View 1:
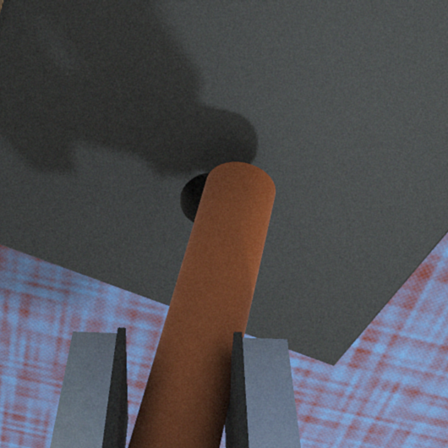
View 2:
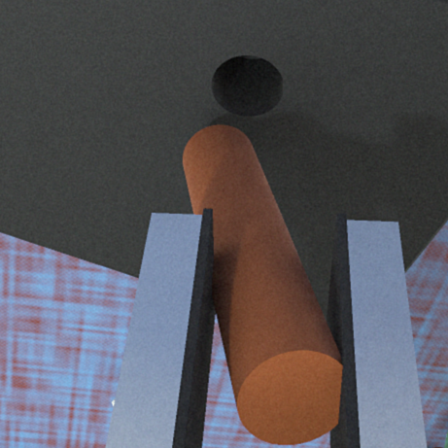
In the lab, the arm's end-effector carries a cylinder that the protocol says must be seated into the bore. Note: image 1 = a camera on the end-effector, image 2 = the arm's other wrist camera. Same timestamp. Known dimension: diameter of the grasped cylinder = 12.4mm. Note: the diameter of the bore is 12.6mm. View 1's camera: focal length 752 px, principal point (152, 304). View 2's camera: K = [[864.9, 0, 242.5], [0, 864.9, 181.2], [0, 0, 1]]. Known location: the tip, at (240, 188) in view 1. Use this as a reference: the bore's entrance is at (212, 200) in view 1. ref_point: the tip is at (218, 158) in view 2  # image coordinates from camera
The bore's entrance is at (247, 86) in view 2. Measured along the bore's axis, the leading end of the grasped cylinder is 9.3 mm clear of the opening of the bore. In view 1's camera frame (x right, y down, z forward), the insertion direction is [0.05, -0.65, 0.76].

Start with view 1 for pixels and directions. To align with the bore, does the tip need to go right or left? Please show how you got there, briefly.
Tip at (240, 188), bore at (212, 200)
Gap along the axis ≈ 9.3 mm
Pushed straight in, it lands at (238, 161)
Its miss has a component of 28.2 px right
Scale that way ≈ 5.3 px/mm
Offset = 28.2 / 5.3 = 5.3 mm
Final answer: left
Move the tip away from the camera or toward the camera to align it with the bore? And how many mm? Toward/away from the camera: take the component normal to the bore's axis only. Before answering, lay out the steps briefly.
View 1: tip at (240, 188), bore at (212, 200)
View 2: tip at (218, 158), bore at (247, 86)
Let g be the gap along the axis, d the offset away from view 1's camera, and s the offset to the right in view 1
s ≈ 5.3 mm
In view 1 it looks -2.1 mm out along the axis: 0.54 g + 0.84 d - 0.03 s = -2.1
In view 2 it looks 12.6 mm out along the axis: 0.55 g - 0.82 d + 0.14 s = 12.6
Solving: g = 9.2 mm, d = -8.3 mm
Final answer: 8.3 mm away
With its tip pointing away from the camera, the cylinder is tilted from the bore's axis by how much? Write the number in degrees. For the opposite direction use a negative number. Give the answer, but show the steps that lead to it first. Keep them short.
If it were straight, the cylinder would be seen about 32° from end-on
It's seen about 46° from end-on
Its back end leans 46 - 32 = 14° away from the camera, so its tip points toward the camera
Final answer: -14
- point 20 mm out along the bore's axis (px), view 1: (213, 263)
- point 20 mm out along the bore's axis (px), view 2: (241, 157)
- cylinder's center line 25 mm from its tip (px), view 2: (240, 226)
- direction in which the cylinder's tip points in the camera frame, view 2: [-0.15, -0.42, 0.90]
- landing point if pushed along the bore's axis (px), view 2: (222, 126)
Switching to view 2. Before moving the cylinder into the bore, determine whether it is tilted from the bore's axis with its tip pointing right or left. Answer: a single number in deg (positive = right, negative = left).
-10
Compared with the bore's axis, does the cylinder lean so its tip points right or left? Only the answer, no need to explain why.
left
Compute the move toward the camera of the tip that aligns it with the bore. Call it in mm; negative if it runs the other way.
9.1
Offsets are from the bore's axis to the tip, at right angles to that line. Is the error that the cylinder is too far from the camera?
Yes
